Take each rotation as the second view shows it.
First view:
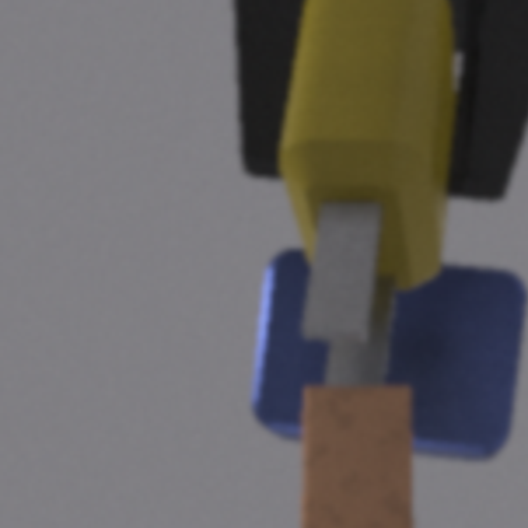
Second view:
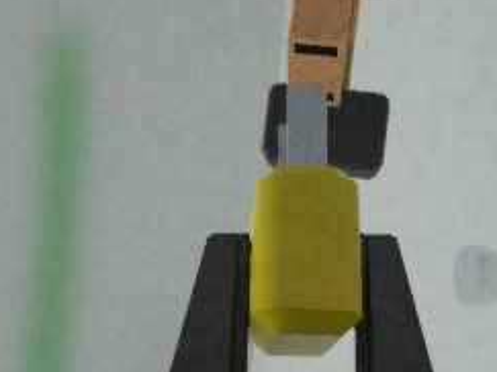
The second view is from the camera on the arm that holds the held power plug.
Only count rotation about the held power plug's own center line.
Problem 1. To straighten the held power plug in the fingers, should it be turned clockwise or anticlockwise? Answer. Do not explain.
Anticlockwise
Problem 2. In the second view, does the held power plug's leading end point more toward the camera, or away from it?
Away
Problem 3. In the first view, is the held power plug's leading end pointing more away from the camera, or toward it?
Toward
